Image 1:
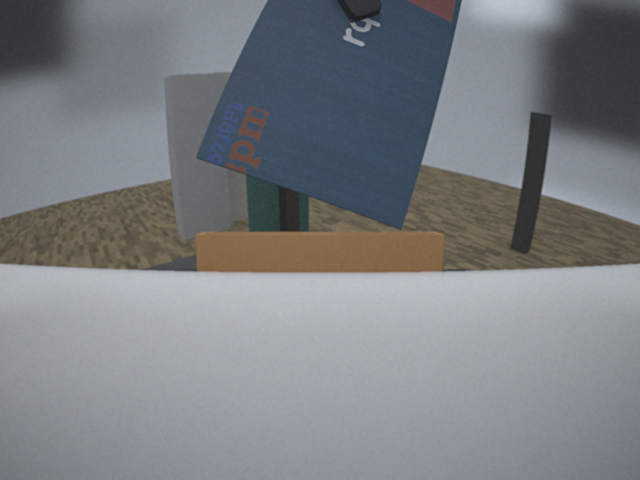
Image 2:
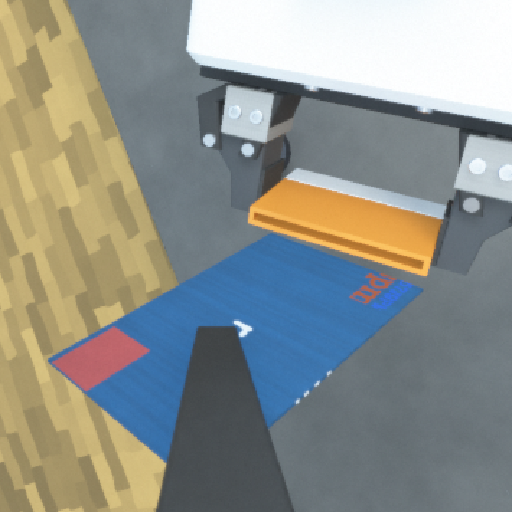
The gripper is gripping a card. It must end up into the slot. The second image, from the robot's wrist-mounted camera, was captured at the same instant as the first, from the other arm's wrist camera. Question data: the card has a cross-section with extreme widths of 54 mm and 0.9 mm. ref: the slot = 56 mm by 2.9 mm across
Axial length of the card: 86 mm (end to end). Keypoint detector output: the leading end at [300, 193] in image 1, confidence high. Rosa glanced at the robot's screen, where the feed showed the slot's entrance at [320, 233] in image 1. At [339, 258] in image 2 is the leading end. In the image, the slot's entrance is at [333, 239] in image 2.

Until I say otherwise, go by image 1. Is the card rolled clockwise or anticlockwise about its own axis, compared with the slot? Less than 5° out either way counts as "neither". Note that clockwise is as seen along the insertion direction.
Anticlockwise
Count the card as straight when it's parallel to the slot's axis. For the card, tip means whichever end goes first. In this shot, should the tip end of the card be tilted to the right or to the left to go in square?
It should be tilted to the right.
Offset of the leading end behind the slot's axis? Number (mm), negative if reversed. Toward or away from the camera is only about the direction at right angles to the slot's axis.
1.5
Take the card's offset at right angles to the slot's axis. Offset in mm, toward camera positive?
-1.5 mm
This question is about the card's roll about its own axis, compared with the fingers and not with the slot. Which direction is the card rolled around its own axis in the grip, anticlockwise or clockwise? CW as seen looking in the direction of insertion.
Clockwise
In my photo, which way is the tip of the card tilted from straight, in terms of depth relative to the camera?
Toward the camera
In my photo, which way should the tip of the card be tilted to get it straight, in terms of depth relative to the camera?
Away from the camera
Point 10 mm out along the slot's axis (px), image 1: [320, 191]
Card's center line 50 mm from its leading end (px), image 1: [360, 28]
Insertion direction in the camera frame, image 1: [0.00, 0.99, 0.12]
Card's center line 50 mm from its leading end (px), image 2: [227, 335]
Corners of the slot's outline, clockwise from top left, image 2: [254, 212], [424, 261], [421, 269], [253, 219]
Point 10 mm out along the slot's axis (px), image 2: [325, 251]
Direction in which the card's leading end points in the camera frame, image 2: [0.72, -0.31, 0.63]
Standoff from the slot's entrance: 9.4 mm
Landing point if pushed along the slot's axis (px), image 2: [346, 247]
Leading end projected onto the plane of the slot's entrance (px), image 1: [300, 232]
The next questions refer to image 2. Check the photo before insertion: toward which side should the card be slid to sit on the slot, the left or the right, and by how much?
The left, 4.5 mm
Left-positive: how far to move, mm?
4.5 mm
